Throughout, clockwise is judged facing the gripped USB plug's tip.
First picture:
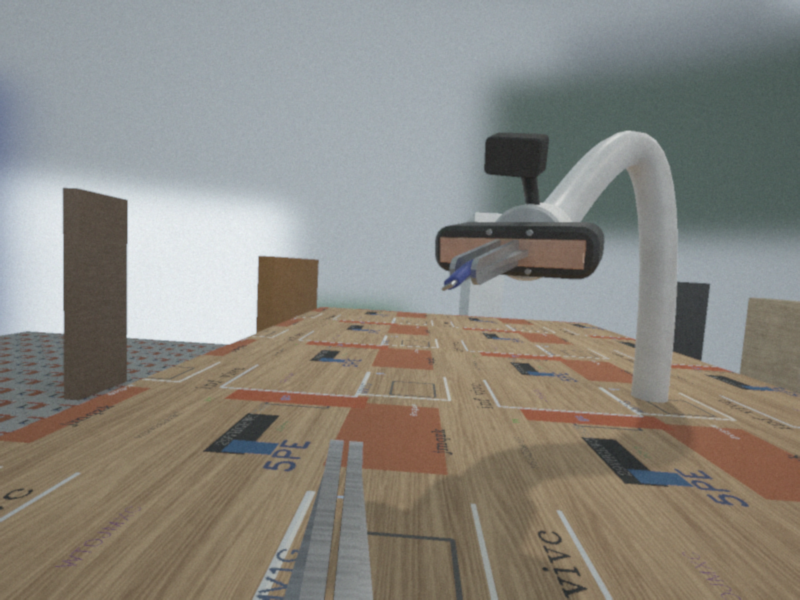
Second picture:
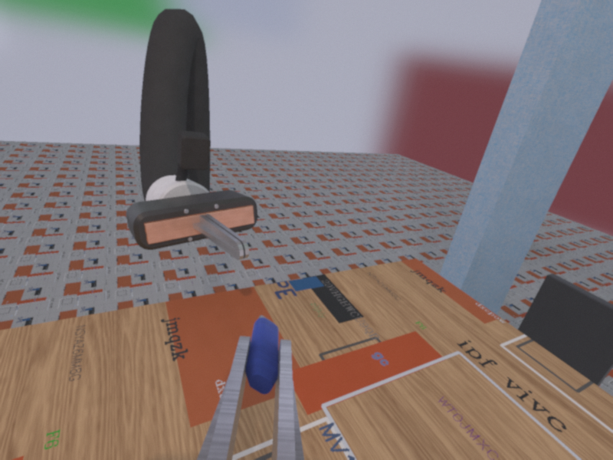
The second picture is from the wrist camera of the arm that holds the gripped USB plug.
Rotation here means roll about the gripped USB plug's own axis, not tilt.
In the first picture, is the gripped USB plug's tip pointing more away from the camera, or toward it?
Toward
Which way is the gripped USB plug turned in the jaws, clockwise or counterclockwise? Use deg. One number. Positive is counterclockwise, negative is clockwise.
29
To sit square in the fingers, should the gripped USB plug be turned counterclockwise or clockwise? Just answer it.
Clockwise
